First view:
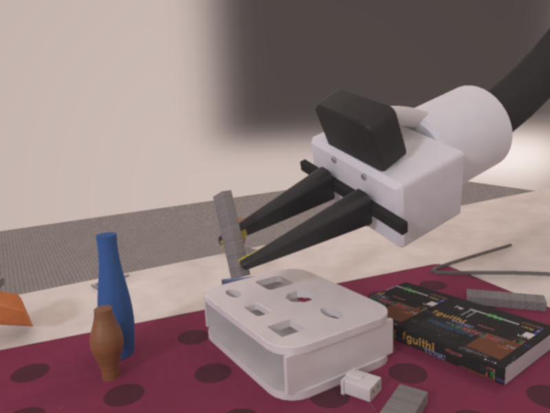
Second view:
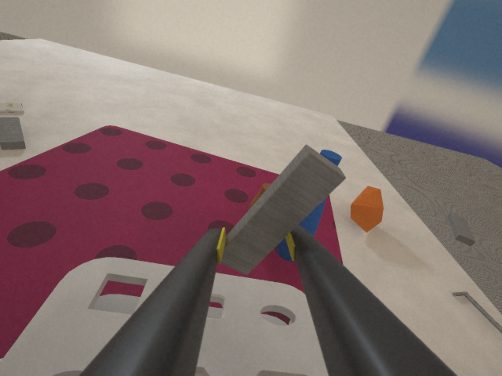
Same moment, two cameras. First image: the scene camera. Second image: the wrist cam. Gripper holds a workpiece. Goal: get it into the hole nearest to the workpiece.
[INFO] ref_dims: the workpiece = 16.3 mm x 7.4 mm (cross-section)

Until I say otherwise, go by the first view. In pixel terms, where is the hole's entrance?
(257, 309)

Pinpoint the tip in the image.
(240, 276)

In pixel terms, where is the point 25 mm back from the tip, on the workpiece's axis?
(232, 240)

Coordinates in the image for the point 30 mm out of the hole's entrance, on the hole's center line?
(255, 266)

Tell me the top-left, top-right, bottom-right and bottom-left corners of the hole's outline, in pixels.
(243, 306), (257, 302), (272, 311), (257, 316)

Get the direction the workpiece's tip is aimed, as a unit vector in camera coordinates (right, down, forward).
[0.23, 0.97, -0.12]

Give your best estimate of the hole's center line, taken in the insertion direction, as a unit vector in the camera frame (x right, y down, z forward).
[0.04, 0.98, 0.20]

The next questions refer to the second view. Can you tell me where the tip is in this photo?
(231, 261)

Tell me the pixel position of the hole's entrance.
(202, 304)

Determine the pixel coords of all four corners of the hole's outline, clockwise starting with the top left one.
(182, 290), (225, 296), (223, 318), (177, 312)

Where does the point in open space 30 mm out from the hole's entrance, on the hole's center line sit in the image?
(213, 256)

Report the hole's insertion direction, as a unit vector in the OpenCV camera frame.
[-0.24, 0.83, 0.50]

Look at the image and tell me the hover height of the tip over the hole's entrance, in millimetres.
22

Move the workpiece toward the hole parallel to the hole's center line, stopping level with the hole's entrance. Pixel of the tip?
(222, 293)

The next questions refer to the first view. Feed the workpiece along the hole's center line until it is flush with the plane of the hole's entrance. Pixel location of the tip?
(242, 307)

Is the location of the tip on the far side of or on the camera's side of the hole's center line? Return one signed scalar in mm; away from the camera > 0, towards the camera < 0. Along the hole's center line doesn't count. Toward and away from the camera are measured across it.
4

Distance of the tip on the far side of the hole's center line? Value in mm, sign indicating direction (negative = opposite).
4

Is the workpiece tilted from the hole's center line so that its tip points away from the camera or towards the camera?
towards

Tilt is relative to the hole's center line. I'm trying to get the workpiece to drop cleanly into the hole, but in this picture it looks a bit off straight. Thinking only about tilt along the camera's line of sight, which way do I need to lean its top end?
Toward the camera

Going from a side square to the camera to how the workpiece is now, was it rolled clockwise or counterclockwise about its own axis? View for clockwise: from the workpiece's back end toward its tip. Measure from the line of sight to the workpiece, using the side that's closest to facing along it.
counterclockwise

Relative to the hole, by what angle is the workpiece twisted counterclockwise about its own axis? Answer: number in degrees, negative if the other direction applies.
0

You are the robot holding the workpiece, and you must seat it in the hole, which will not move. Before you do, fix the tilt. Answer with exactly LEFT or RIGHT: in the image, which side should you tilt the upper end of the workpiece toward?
RIGHT

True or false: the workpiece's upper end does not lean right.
true
